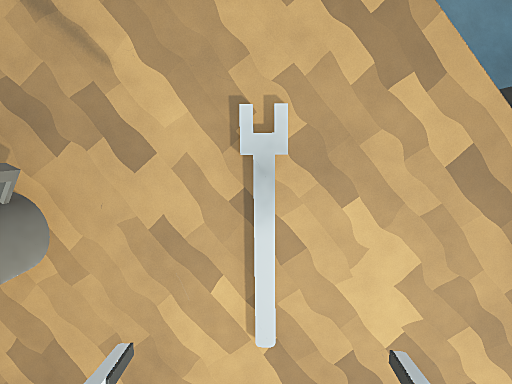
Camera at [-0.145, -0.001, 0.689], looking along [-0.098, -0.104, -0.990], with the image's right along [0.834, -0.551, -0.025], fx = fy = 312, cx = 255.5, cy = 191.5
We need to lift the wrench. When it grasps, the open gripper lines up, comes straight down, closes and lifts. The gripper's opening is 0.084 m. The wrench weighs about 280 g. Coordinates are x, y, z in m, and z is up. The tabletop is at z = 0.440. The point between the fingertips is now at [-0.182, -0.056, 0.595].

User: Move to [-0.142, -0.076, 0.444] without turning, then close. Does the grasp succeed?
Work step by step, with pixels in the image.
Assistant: Open fingertips: [265, 223] and [370, 225]
Their height above the table: 0.004 m
Way in: a finger hits the wrench at [265, 222].
Answer: No

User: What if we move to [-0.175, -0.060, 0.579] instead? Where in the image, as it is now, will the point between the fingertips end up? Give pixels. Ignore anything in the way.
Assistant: [281, 323]

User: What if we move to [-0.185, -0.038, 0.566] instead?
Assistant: [231, 275]

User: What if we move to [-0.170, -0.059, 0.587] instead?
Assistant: [292, 325]

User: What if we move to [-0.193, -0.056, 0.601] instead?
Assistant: [230, 380]
